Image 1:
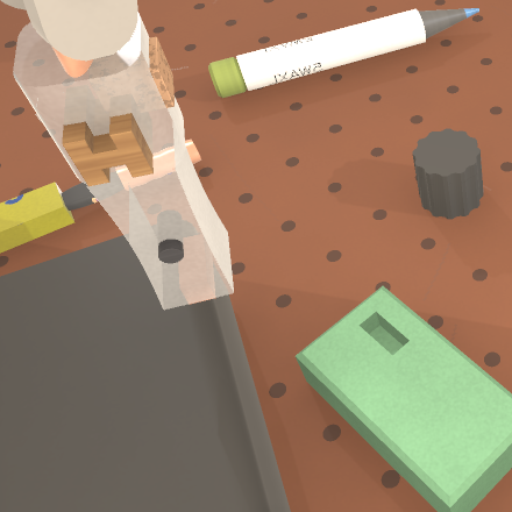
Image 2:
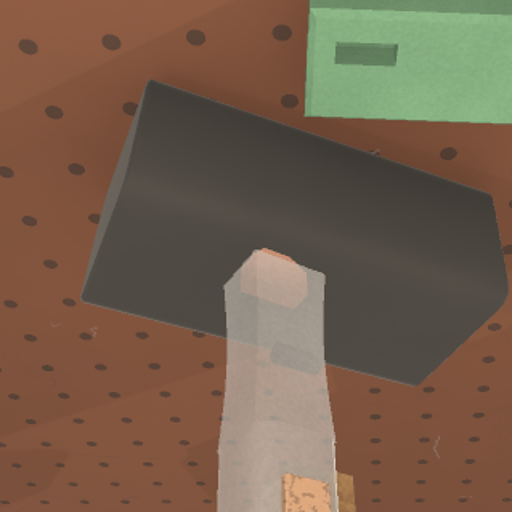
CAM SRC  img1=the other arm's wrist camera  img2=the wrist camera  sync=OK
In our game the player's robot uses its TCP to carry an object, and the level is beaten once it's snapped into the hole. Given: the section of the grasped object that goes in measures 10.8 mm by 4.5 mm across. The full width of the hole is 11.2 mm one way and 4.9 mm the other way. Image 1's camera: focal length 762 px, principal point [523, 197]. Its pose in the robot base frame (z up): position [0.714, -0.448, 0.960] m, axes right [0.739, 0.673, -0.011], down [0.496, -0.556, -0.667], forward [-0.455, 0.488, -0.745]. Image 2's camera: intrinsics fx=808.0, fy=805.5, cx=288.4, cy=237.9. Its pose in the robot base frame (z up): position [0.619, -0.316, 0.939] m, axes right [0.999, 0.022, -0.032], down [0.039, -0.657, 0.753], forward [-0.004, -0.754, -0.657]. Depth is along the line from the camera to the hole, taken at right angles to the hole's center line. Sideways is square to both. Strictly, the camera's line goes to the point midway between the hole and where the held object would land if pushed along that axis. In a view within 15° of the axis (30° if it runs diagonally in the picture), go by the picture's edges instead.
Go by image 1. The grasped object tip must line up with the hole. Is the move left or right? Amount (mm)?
28.0 mm right

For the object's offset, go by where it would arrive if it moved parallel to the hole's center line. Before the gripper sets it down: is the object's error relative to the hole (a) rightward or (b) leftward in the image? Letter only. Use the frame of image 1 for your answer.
b

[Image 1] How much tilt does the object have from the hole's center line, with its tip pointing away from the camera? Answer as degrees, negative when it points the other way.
3

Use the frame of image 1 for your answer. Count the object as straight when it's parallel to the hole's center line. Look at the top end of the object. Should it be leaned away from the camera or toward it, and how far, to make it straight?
Away from the camera, 3 degrees

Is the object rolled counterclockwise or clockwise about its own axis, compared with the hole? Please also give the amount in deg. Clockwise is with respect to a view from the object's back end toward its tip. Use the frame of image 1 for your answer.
29° clockwise

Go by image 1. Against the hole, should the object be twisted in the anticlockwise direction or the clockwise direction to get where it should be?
anticlockwise
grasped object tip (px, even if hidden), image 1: [206, 287]
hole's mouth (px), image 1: [384, 332]
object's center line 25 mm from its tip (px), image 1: [160, 200]
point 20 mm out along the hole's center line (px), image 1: [369, 279]
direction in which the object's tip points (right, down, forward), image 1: [-0.03, 0.64, 0.77]
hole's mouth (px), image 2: [366, 54]
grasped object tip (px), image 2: [273, 255]
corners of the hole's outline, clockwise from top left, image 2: [336, 41], [398, 44], [395, 66], [334, 64]
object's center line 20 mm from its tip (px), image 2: [275, 348]
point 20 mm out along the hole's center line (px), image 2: [369, 126]
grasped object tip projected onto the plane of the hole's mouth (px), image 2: [280, 149]
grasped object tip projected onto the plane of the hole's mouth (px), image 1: [249, 364]

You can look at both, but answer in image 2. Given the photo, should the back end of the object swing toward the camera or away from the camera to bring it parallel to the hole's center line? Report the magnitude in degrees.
0°
